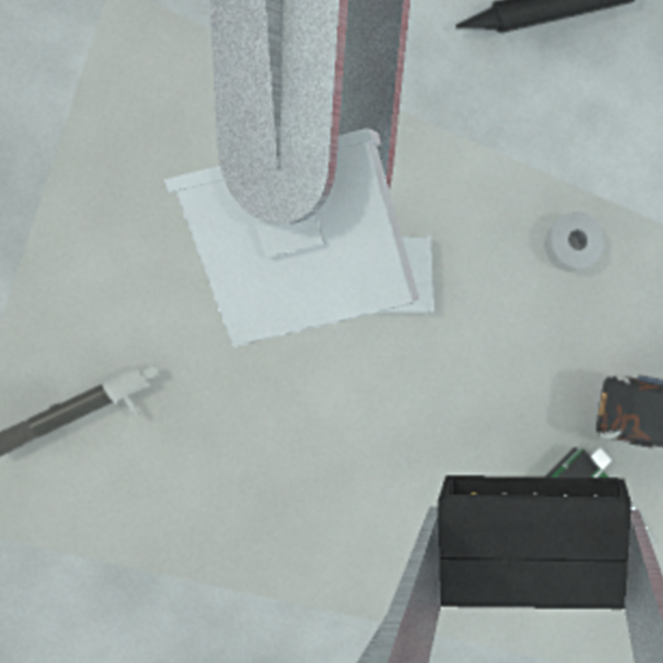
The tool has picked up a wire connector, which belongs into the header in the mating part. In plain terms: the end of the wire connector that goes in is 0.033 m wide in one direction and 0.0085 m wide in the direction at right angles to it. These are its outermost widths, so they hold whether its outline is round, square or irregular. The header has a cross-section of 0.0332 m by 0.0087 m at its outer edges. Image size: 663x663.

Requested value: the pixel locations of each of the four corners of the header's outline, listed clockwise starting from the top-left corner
(452, 477), (617, 480), (621, 497), (447, 494)
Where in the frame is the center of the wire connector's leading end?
(328, 322)
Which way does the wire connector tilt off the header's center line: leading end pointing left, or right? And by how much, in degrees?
Right, 14 degrees
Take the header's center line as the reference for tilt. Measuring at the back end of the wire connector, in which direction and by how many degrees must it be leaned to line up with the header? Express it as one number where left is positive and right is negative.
-14°
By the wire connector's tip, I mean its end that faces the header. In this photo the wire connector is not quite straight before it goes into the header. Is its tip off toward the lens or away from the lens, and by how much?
Toward the lens, 3°
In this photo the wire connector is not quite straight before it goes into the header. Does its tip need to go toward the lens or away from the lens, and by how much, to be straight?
Away from the lens, 3°
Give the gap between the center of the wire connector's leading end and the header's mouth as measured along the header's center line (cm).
3.19 cm
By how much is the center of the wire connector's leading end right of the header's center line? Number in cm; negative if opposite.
-3.74
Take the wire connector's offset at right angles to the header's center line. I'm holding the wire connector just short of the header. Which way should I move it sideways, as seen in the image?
Right.
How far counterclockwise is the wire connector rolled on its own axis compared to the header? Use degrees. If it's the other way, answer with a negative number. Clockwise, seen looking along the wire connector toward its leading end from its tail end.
+1
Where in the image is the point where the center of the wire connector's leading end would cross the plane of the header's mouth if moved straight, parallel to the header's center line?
(341, 487)
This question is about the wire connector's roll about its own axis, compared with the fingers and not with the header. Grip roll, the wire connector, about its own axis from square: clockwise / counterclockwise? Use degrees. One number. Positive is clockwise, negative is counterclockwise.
-19
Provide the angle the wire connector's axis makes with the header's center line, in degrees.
14 degrees
